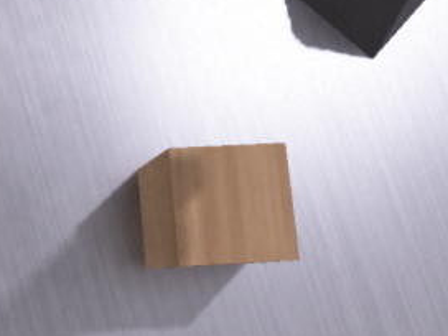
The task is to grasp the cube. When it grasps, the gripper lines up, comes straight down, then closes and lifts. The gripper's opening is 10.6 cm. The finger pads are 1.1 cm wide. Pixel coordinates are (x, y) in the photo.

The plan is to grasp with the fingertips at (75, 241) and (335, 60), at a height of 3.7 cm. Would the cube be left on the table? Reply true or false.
true
